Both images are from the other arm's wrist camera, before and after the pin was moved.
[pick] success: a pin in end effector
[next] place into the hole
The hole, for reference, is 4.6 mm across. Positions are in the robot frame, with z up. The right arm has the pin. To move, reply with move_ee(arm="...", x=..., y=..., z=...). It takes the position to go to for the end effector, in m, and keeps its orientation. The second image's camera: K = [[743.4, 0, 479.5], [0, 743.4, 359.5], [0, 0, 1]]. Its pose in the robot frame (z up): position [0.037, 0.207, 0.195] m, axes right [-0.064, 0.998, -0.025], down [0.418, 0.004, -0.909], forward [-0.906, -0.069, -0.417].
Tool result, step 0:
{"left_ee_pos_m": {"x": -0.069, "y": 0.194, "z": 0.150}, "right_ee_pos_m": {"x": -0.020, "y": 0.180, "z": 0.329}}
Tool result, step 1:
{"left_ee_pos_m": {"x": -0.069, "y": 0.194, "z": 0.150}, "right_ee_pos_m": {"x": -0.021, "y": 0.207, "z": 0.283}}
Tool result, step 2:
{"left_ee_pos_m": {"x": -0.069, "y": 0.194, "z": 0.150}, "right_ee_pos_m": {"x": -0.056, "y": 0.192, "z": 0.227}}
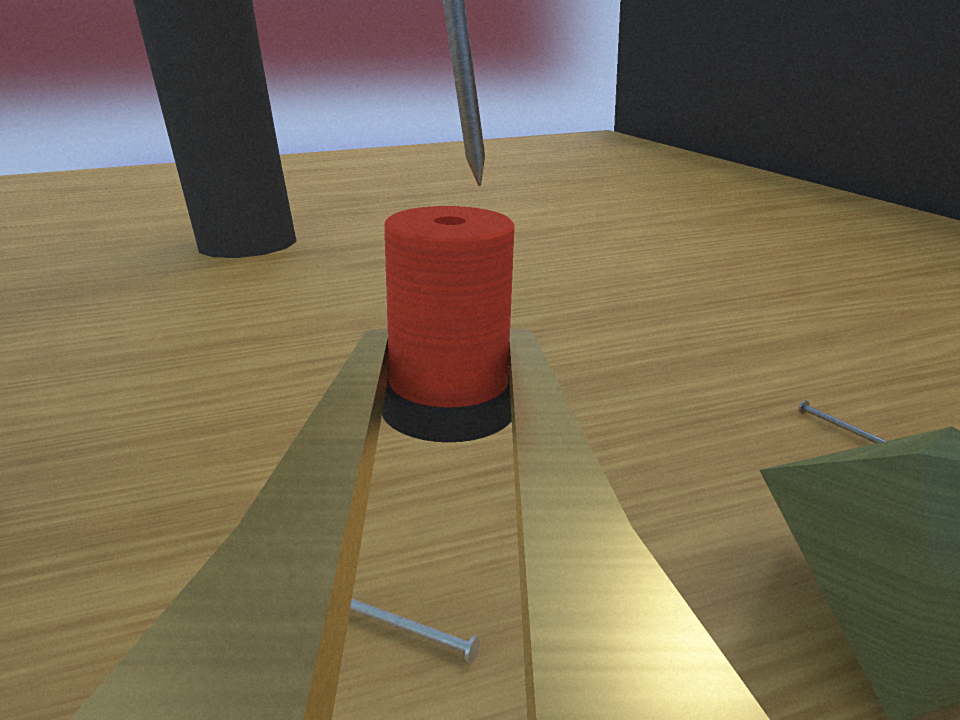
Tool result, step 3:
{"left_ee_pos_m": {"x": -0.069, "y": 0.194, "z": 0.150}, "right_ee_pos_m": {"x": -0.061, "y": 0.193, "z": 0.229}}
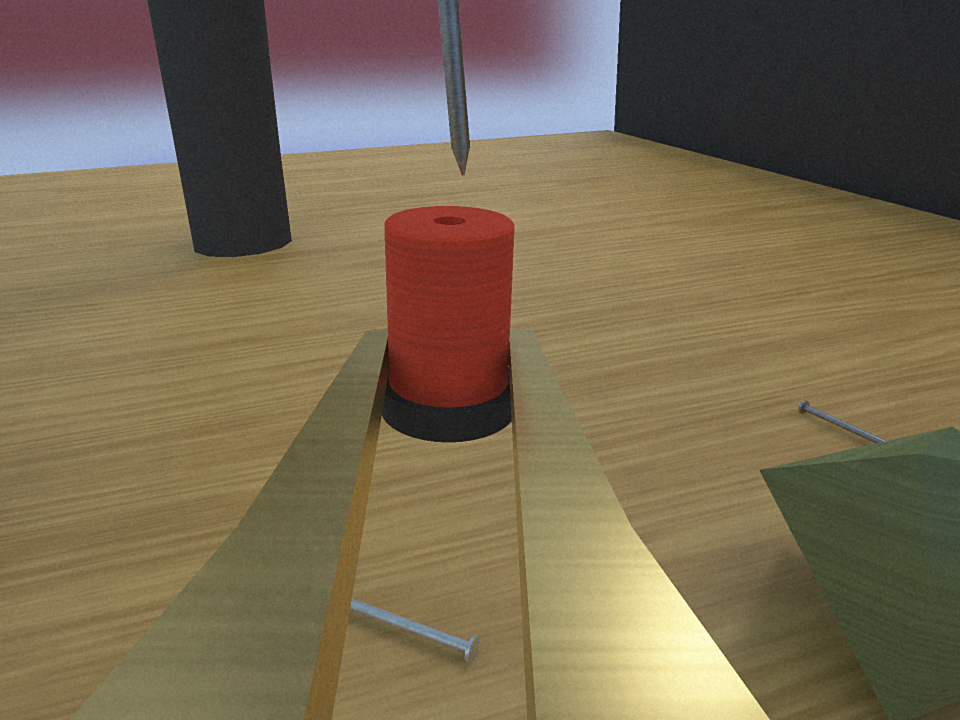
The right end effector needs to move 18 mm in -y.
move_ee(arm="right", x=-0.061, y=0.175, z=0.229)
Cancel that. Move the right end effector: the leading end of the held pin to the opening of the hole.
move_ee(arm="right", x=-0.063, y=0.191, z=0.222)
